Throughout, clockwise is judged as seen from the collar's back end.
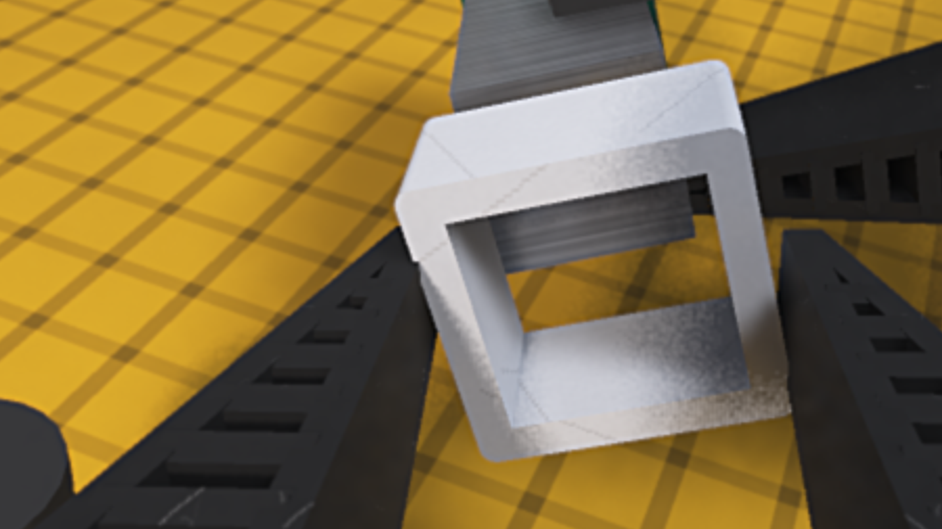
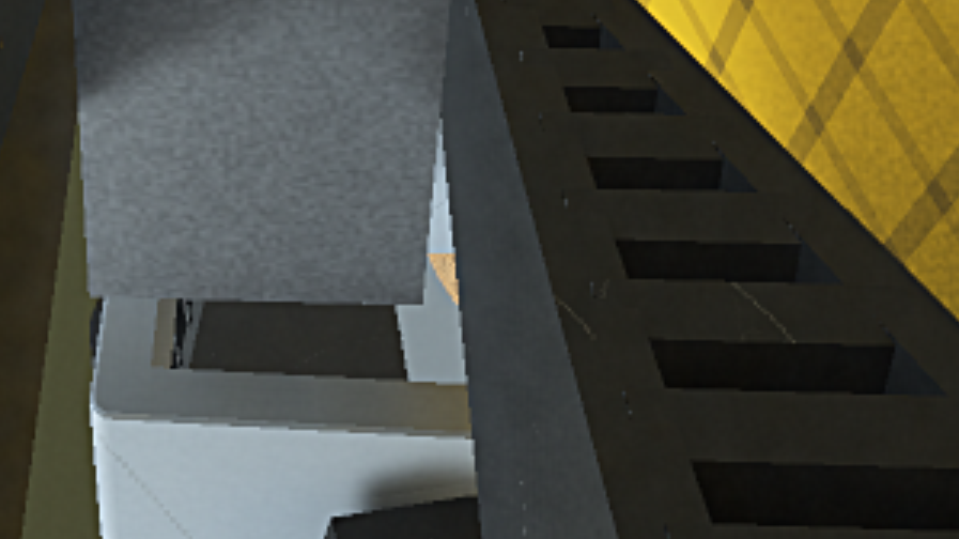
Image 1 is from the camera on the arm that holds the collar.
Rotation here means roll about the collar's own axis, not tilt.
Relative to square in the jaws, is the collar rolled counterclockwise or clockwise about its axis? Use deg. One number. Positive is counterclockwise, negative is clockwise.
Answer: 13
